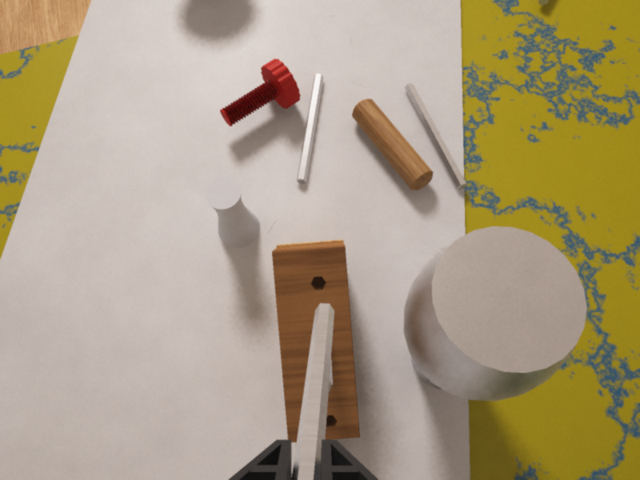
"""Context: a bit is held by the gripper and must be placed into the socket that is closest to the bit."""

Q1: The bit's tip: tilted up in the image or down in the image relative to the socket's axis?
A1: Up
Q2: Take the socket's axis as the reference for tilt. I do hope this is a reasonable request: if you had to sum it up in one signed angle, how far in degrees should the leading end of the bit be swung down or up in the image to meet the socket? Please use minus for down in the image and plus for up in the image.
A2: -20°
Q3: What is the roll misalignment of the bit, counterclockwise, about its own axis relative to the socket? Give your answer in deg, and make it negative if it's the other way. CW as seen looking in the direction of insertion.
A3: -5
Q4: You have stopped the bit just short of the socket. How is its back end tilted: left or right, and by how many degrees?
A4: Left, 3°
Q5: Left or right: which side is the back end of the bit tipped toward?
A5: Left
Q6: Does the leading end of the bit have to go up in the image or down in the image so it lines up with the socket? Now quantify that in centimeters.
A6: Up, 0.14 cm
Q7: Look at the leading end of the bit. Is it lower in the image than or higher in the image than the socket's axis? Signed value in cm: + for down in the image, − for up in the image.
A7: 0.14
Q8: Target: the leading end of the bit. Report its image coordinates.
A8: (324, 310)
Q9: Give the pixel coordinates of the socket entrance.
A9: (318, 283)
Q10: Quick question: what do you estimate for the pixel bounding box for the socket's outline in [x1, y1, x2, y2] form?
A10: [311, 276, 325, 290]
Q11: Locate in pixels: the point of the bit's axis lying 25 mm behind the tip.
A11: (319, 356)
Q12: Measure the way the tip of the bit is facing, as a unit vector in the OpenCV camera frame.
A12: [0.06, -0.39, 0.92]
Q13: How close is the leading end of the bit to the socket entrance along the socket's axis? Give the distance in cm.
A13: Unclear when looking along the axis: roughly 4.70 to 7.00 cm. A look from the side would settle it.
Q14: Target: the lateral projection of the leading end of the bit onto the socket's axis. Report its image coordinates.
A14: (317, 305)
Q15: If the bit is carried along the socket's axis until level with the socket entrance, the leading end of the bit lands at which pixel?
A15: (324, 286)
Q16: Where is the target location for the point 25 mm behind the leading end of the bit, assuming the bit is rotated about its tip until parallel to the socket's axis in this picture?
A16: (325, 327)
